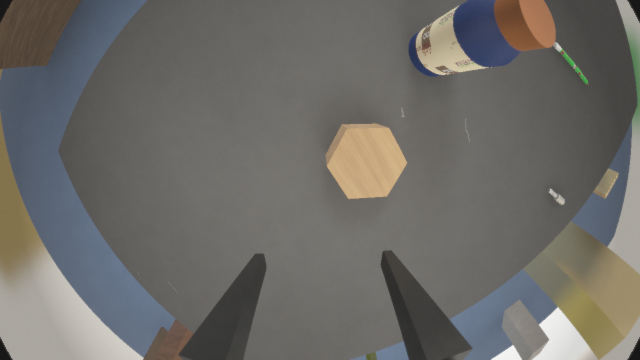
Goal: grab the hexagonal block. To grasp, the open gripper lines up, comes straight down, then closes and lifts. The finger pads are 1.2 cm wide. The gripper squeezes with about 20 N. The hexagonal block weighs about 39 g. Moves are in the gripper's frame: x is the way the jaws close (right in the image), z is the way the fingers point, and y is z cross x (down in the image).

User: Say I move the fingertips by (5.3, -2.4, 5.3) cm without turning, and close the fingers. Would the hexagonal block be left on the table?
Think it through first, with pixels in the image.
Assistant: Open fingertips: (346, 188) and (429, 185)
Their height above the table: 1.8 cm
Way in: a finger hits the hexagonal block at (349, 190).
Answer: Yes

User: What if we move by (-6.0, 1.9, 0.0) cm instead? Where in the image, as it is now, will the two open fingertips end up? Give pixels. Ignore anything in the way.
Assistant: (190, 273) and (283, 282)

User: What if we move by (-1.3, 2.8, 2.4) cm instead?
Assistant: (261, 267) and (353, 267)
